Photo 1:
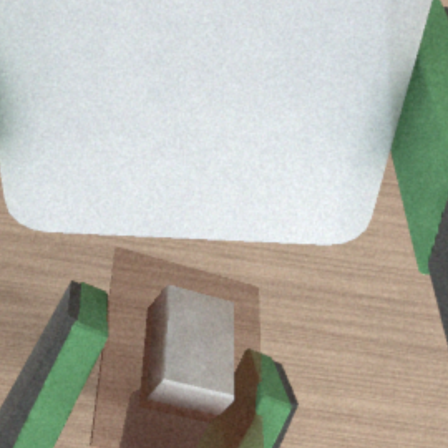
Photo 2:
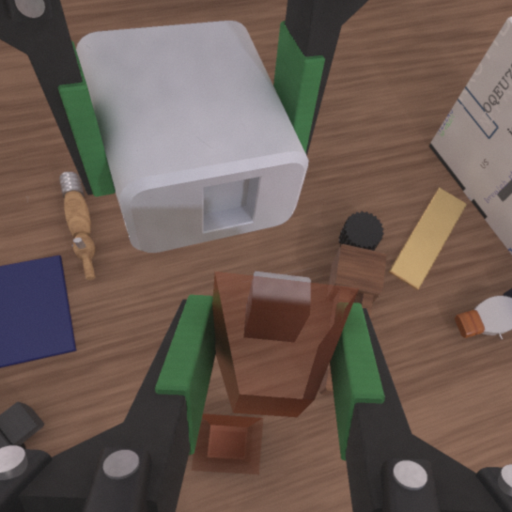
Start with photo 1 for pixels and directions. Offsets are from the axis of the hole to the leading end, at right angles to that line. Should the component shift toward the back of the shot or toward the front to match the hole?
Toward the back
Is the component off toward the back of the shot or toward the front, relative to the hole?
Toward the front
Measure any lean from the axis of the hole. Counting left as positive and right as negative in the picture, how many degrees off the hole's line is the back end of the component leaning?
23°
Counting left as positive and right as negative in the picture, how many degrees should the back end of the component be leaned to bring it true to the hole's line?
-23°
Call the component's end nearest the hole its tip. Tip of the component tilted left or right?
Right
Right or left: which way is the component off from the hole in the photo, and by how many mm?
Right, 0.6 mm
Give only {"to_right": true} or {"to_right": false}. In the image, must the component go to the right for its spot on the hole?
{"to_right": false}
